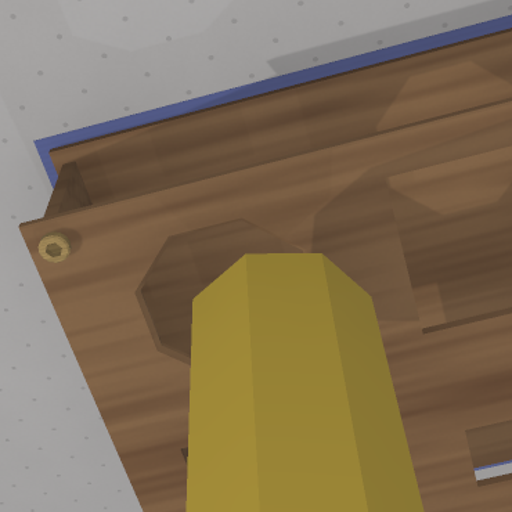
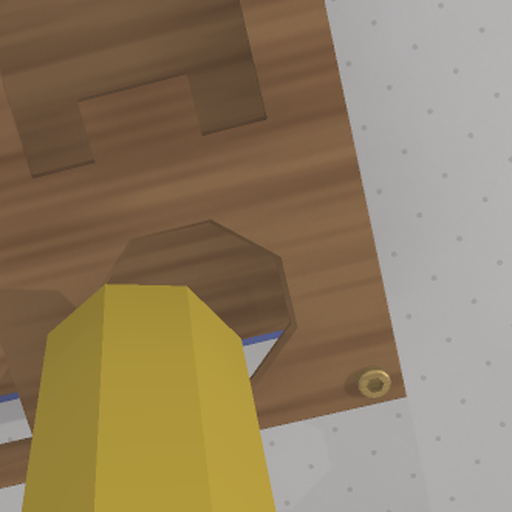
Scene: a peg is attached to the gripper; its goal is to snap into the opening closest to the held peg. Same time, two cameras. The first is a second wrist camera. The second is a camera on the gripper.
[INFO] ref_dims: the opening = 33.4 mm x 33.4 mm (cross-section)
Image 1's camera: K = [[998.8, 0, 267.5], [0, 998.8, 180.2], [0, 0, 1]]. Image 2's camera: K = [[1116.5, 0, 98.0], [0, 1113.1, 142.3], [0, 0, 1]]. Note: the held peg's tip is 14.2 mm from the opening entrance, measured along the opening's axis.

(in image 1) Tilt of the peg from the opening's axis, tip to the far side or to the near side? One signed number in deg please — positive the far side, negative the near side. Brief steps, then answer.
If it were straight, the peg would be seen about 35° from end-on
It's seen about 36° from end-on
Its rear end leans 36 - 35 = 1° to the far side, so its tip points to the near side
Answer: -1
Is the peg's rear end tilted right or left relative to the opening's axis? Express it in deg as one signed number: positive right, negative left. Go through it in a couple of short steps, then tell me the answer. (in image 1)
Tip at (281, 328)
30 mm back along its center line: (293, 440)
If it were straight, that would be at (289, 436)
The difference has a component of 4.0 px right
At about 6.29 px/mm, that's 4.0 / 6.29 = 0.6 mm
Its rear end leans asin(0.6 / 30) = 1° that way, so its tip points left
Answer: 1
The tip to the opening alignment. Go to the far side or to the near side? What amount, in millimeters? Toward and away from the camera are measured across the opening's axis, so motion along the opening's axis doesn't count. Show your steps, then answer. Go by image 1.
Image 1: tip at (281, 328), opening at (230, 301)
Image 2: tip at (143, 372), opening at (193, 315)
Let g be the gap along the axis, d the offset away from image 1's camera, and s the offset to the right in image 1
s ≈ 9.7 mm
In image 1 it looks 4.8 mm out along the axis: 0.55 g + 0.84 d - 0.04 s = 4.8
In image 2 it looks 8.3 mm out along the axis: 0.48 g - 0.87 d - 0.13 s = 8.3
Solving: g = 14.2 mm, d = -3.1 mm
Answer: 3.1 mm to the far side
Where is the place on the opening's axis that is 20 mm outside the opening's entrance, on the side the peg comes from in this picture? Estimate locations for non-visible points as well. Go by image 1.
(229, 362)
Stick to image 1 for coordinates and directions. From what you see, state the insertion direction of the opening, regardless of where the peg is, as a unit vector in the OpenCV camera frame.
[-0.03, -0.44, 0.90]
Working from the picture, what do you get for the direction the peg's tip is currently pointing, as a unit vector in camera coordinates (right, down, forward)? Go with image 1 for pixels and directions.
[-0.05, -0.47, 0.88]
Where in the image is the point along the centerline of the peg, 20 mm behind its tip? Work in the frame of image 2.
(144, 437)
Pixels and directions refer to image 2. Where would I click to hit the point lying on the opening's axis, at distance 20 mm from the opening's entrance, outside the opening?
(203, 373)
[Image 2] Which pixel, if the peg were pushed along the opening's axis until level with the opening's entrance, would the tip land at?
(140, 331)
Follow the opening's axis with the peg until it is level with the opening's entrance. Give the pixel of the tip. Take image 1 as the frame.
(278, 286)
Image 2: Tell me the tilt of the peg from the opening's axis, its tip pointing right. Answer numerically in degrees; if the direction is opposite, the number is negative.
1
